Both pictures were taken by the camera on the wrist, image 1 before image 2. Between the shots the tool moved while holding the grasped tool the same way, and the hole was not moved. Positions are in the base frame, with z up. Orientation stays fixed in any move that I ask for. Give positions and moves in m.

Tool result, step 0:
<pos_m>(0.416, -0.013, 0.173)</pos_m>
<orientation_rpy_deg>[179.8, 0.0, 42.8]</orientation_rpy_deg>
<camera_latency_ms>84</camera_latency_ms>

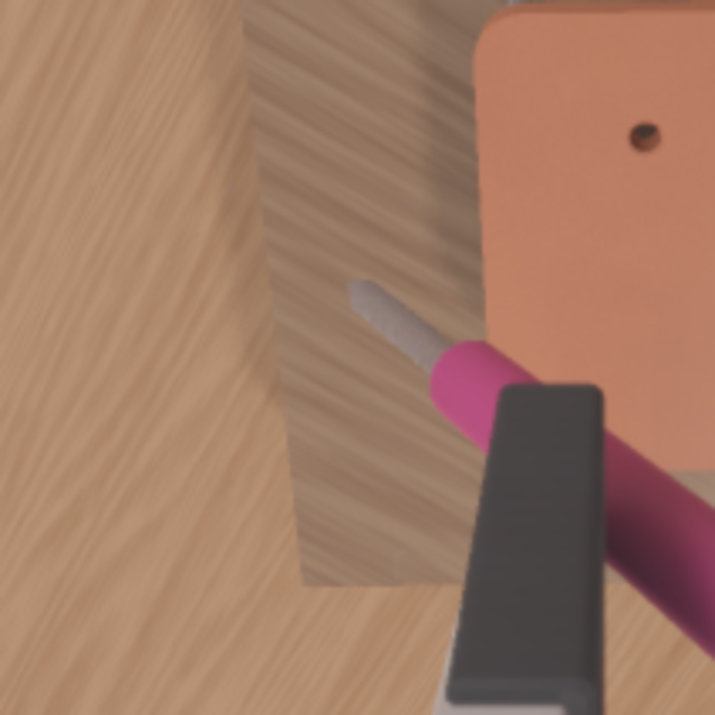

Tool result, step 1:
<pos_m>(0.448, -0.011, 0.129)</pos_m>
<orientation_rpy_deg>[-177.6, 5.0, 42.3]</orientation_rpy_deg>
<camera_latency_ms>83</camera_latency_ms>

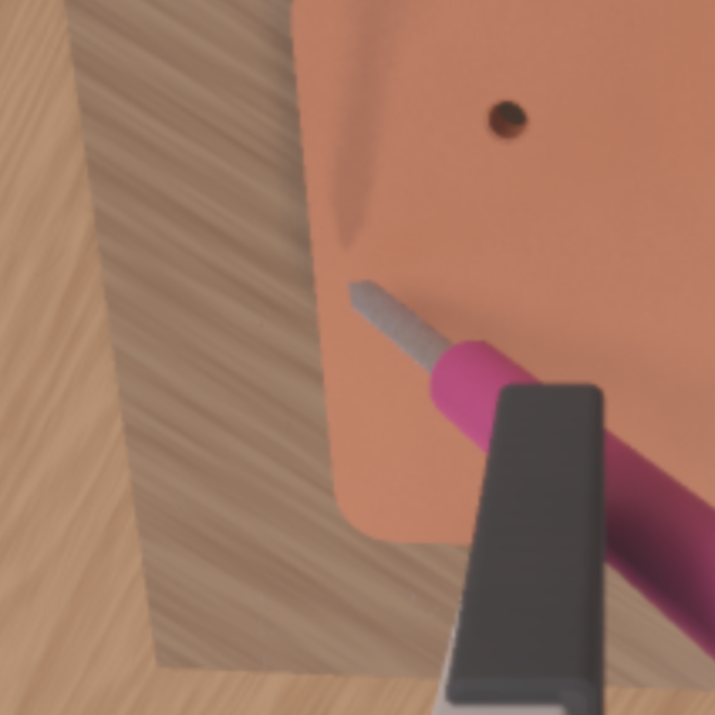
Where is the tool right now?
(0.448, -0.011, 0.129)
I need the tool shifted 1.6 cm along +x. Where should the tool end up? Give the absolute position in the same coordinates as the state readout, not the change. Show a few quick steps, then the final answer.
Now at (0.448, -0.011, 0.129)
Move by (0.016, 0.000, 0.000)
x: 0.448 + 0.016 = 0.464
y: -0.011 + 0.000 = -0.011
z: 0.129 + 0.000 = 0.129
Answer: (0.464, -0.011, 0.129)
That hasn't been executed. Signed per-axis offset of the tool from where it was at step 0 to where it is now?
(0.032, 0.002, -0.044)
